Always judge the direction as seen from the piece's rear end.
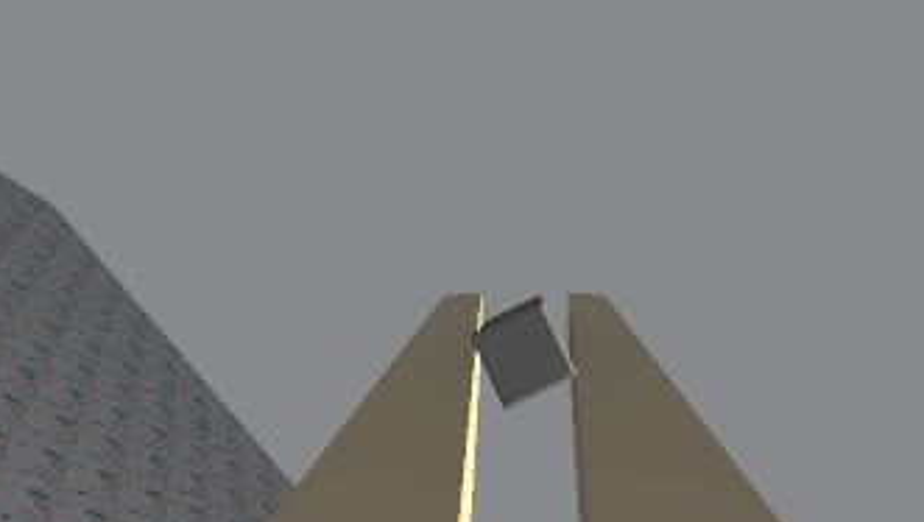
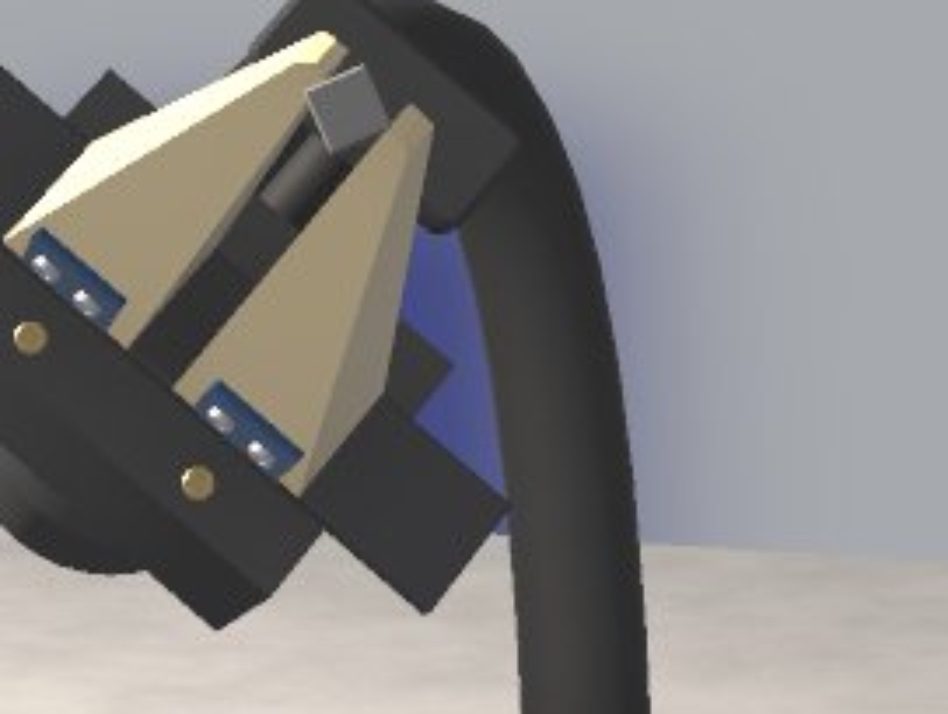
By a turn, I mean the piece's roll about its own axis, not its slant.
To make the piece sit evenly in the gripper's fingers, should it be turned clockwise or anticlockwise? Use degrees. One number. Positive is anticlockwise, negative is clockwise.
-26

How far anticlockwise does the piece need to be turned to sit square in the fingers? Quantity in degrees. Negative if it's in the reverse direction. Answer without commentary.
-26

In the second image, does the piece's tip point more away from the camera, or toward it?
toward
